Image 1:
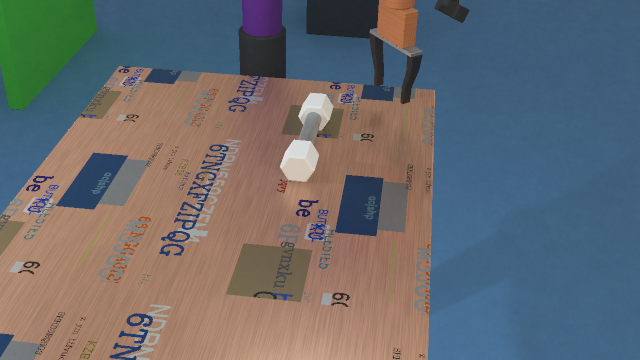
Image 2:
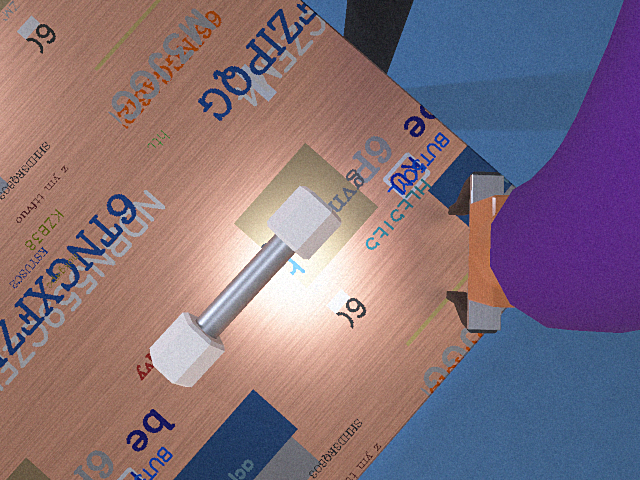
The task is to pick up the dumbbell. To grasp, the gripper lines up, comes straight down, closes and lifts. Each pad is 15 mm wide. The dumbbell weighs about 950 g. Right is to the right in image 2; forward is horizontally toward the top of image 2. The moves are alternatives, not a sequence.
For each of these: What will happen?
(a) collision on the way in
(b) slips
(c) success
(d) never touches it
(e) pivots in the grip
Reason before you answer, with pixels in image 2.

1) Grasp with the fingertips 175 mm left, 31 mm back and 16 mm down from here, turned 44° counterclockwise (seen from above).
Open fingertips: [225, 262] and [275, 316]
Their height above the table: 14 mm
Way in: clear.
The fingers overlap it by 19 mm from their tips.
Width at the pads: 24 mm
Once gripped, the pads press on it head-on.
Weight: about 950 g
Center of mass: [245, 286], 1 mm horizontally from the middle of where it's gripped
The pads can hold that.
Answer: c

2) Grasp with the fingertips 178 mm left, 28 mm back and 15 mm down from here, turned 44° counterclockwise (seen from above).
Open fingertips: [222, 258] and [272, 313]
Their height above the table: 14 mm
Way in: clear.
The fingers overlap it by 19 mm from their tips.
Width at the pads: 24 mm
Once gripped, the pads press on it about 5° from head-on.
Weight: about 950 g
Center of mass: [245, 286], 1 mm horizontally from the middle of where it's gripped
The pads can hold that.
Answer: c
